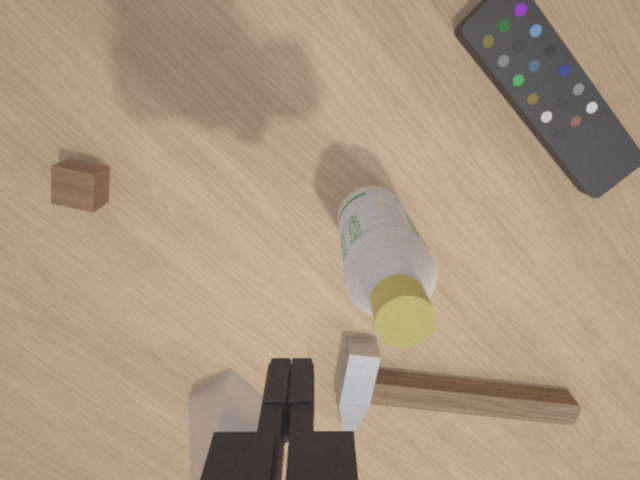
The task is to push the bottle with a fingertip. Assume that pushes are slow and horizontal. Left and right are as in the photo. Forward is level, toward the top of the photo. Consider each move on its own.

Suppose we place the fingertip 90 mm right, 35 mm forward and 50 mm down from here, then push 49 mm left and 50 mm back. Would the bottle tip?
Yes.

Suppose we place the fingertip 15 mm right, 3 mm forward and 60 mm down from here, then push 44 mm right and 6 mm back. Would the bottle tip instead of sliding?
Yes.
